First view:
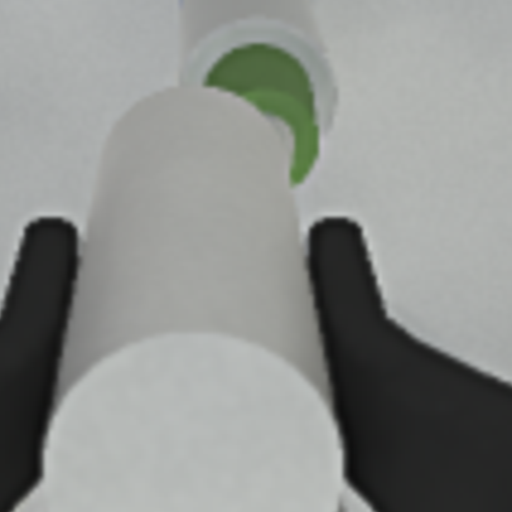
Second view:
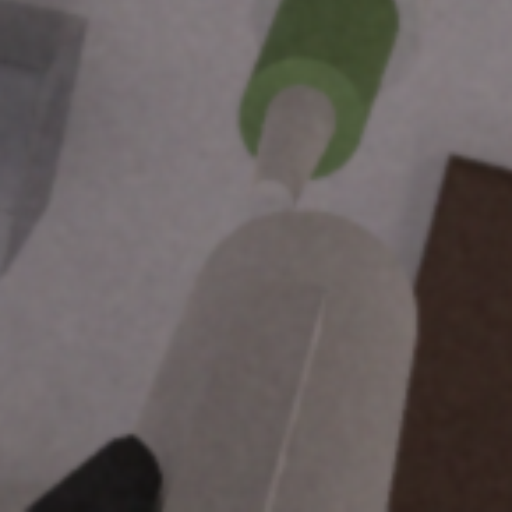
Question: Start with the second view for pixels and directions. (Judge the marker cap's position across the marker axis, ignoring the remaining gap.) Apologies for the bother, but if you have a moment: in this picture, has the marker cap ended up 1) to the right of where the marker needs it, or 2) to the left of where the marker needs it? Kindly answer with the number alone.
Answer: 1
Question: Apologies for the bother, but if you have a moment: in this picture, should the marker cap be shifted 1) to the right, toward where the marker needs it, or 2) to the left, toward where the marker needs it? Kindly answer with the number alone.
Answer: 2
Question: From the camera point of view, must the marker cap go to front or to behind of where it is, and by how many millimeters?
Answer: To front, 4 mm
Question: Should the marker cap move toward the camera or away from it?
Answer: toward
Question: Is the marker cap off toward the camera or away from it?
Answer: away
